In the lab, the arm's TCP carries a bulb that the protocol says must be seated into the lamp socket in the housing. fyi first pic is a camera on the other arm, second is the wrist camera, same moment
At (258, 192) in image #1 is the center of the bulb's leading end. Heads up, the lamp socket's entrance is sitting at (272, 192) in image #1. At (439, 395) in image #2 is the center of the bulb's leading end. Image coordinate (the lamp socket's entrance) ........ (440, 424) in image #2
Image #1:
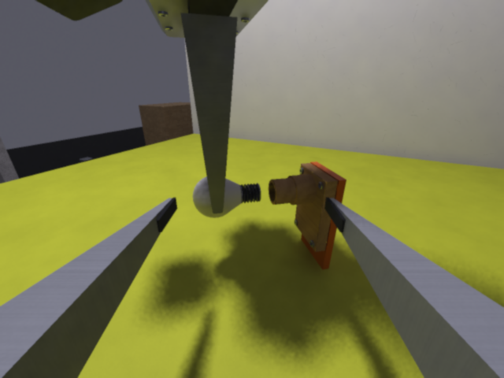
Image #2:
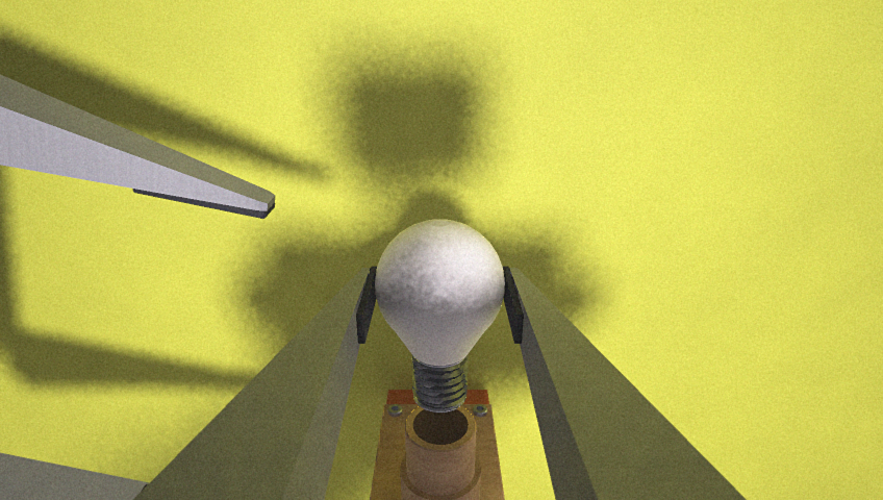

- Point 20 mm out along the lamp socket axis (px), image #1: (250, 194)
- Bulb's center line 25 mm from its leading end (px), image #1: (230, 195)
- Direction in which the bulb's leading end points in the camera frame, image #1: [0.97, -0.09, 0.21]
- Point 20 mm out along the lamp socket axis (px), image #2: (440, 372)
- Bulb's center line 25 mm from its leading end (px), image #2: (439, 324)
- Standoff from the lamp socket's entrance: 12.2 mm
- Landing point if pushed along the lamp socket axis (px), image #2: (439, 426)
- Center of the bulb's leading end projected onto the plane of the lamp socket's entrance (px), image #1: (272, 191)

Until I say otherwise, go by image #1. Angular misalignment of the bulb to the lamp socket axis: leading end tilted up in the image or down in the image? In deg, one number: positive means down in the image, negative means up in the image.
0.0

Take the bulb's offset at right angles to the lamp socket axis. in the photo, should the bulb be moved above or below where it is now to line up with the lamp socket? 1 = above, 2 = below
2

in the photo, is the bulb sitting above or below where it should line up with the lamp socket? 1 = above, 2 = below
1
